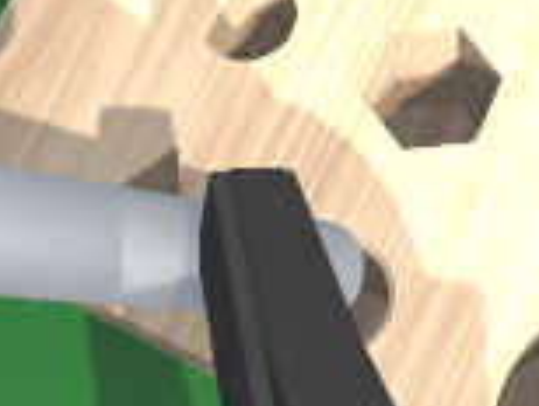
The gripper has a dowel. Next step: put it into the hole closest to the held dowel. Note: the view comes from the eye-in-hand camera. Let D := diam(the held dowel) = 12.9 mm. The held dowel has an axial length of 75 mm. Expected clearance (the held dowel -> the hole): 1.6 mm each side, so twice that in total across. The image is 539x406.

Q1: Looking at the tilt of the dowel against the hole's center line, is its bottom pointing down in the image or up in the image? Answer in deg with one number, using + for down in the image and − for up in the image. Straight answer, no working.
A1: -3.8
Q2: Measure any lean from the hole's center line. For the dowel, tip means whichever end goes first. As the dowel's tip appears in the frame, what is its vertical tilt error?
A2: Tip tilted up
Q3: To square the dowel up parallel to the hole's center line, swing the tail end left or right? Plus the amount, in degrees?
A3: right, 33.2°
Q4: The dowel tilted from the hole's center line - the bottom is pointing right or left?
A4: right
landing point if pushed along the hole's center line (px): x=332, y=294
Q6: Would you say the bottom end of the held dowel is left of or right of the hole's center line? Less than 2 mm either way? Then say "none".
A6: none
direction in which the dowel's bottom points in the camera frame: [0.81, 0.17, 0.56]
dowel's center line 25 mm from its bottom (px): x=187, y=254
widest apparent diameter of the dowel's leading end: 99 px
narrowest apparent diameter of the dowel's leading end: 76 px
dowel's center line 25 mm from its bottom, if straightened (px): x=300, y=216
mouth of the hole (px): x=332, y=294
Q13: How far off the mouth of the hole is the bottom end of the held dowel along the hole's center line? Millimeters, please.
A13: Unclear when looking along the axis: probably 8 to 25 mm. A side view would help.
